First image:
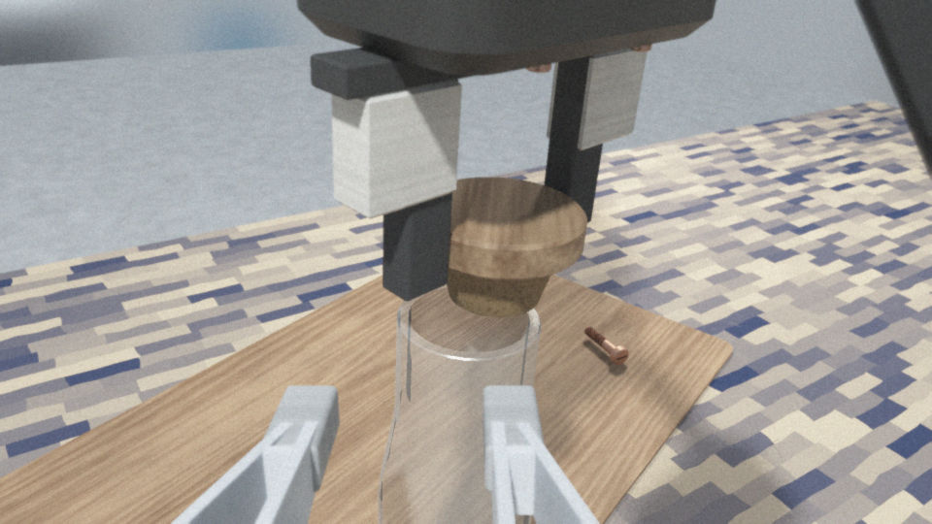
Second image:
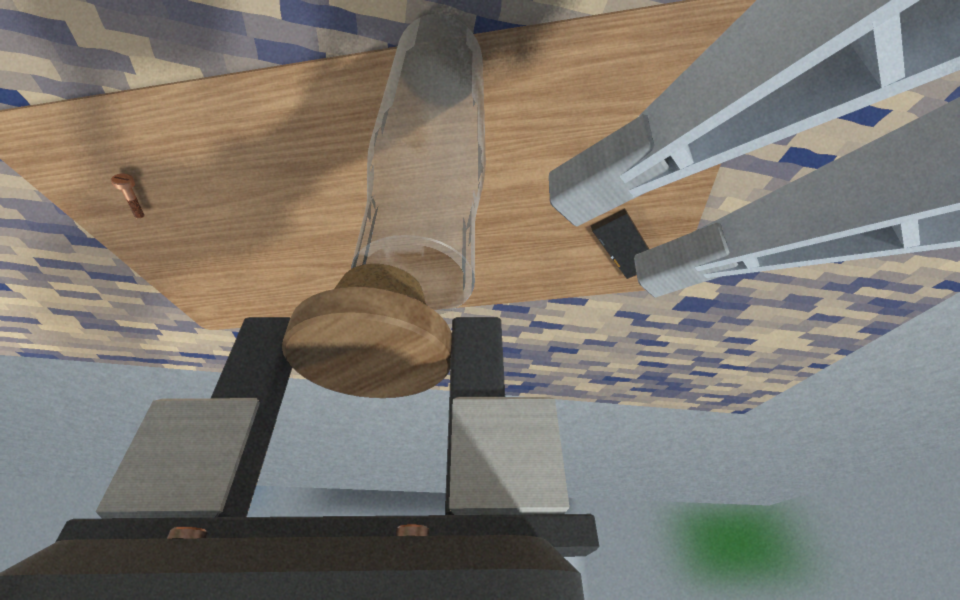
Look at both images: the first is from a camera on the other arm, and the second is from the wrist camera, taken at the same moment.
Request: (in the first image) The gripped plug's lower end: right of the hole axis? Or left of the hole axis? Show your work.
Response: Leading end at (494, 293), hole at (469, 316)
Gap along the axis ≈ 3.7 mm
Pushed straight in, it lands at (492, 305)
Its miss has a component of 22.5 px right
Scale that way ≈ 3.91 px/mm
Offset = 22.5 / 3.91 = 5.8 mm
Answer: Right

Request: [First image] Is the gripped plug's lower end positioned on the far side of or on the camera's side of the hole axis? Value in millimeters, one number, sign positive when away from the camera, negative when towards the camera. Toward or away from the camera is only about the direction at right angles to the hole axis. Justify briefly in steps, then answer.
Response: The first image: leading end at (494, 293), hole at (469, 316)
The second image: leading end at (382, 291), hole at (413, 281)
Let g be the gap along the axis, d the offset away from the first image's camera, and s the offset to the right in the first image
s ≈ 5.8 mm
In the first image it looks 6.6 mm out along the axis: 0.85 g + 0.53 d - 0.01 s = 6.6
In the second image it looks -8.6 mm across the axis (right is positive): -0.61 d - 0.79 s = -8.6
Solving: g = 3.7 mm, d = 6.6 mm
Answer: 6.6
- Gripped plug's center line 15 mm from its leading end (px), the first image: (498, 241)
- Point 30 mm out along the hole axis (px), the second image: (402, 372)
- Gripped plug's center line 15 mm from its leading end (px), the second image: (374, 334)
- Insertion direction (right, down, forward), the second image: [-0.01, -0.78, 0.62]
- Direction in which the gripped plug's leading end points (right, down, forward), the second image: [-0.01, -0.78, 0.62]
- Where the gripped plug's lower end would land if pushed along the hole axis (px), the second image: (384, 281)
